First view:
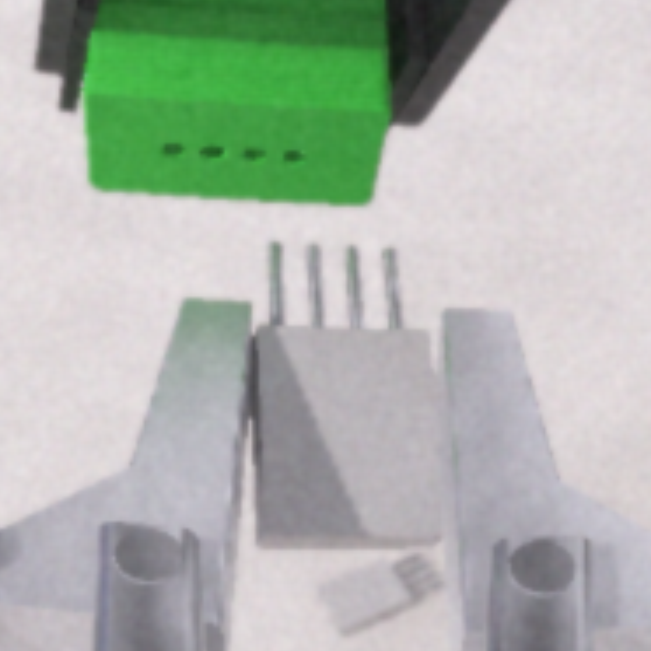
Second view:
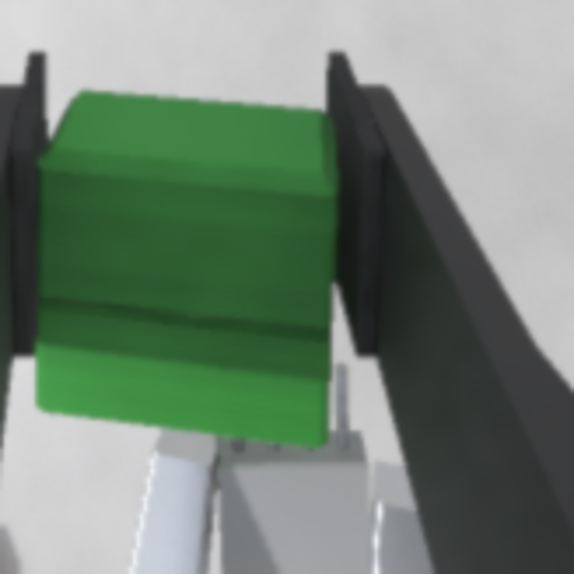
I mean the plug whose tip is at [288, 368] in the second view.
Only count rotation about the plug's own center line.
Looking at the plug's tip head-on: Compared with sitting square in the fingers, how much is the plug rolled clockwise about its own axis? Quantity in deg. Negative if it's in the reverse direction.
-11
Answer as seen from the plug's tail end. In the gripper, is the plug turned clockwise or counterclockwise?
Clockwise
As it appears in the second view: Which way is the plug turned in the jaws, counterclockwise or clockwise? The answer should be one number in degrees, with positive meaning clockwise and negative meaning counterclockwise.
-11
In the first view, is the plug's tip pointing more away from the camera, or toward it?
Away
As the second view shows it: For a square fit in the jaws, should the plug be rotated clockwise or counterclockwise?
Clockwise
